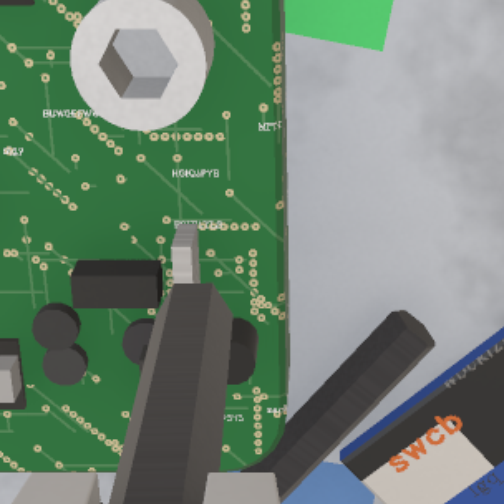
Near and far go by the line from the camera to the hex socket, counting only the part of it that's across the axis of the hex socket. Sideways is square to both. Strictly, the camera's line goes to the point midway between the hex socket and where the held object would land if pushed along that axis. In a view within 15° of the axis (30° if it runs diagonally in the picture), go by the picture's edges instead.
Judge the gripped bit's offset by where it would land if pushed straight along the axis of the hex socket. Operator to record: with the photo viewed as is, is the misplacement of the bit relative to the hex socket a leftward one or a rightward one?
Rightward
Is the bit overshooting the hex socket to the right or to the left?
right
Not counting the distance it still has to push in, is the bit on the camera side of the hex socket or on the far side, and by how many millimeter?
On the far side, 20 mm.
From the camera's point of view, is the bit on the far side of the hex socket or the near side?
The far side
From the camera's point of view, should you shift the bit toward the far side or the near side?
The near side
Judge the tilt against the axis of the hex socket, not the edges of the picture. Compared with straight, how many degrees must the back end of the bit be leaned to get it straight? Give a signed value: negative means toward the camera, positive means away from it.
+5°
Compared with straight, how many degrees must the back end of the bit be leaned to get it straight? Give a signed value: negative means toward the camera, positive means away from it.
+5°
